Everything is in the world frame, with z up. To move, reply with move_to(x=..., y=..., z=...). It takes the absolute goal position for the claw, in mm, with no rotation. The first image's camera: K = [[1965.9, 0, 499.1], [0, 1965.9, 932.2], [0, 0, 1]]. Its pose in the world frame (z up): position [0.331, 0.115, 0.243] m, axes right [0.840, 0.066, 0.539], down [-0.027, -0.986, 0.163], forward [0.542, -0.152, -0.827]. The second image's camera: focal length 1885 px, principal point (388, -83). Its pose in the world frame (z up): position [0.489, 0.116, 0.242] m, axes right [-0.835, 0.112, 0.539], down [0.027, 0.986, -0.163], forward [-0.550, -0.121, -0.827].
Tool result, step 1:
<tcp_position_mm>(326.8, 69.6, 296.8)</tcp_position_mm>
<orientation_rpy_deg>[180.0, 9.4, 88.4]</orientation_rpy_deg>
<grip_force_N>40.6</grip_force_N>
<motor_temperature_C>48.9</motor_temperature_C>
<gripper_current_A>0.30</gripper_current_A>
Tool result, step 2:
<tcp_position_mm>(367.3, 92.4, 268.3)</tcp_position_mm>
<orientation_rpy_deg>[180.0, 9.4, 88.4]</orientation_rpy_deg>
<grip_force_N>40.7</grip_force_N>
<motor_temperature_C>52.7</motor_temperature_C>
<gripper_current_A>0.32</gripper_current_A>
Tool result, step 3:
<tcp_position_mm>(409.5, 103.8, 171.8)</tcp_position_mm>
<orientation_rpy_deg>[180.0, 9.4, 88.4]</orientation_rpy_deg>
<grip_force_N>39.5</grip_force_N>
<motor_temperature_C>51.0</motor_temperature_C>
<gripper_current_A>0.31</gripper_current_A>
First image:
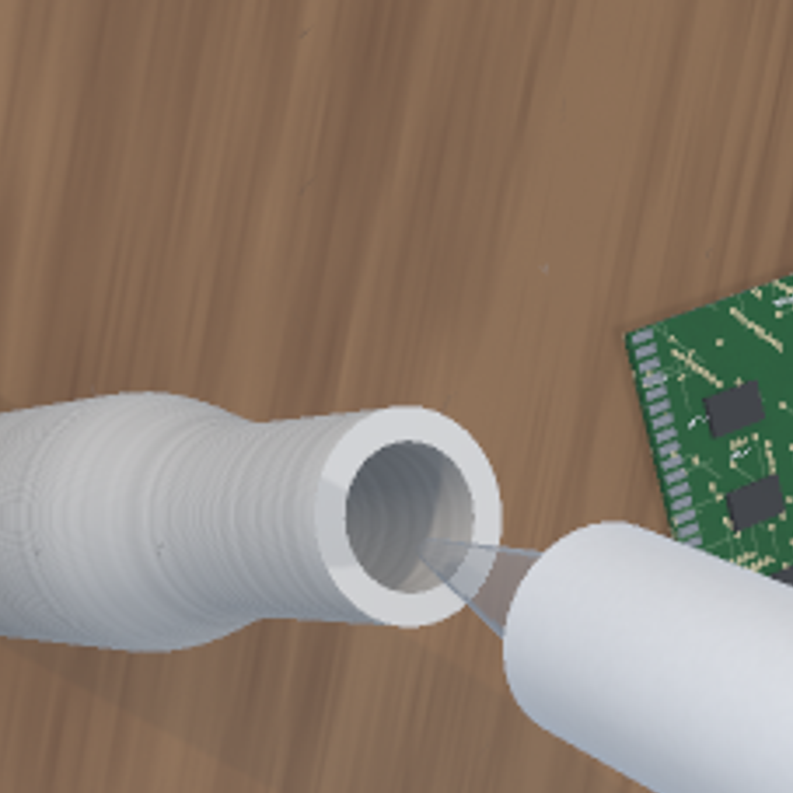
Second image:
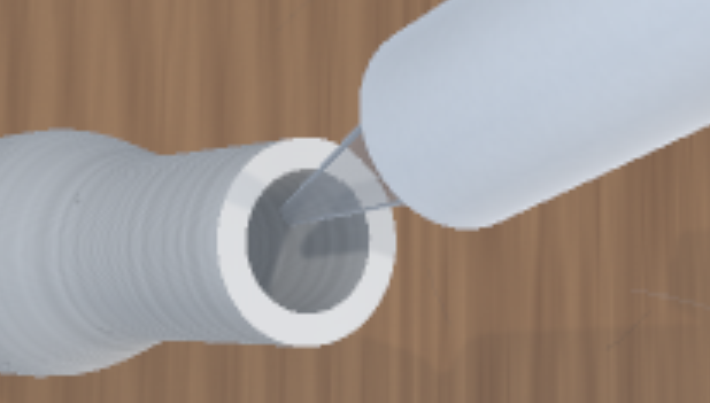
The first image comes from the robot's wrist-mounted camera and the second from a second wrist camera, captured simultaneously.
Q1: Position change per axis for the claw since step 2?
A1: (42.2, 11.4, -96.5)
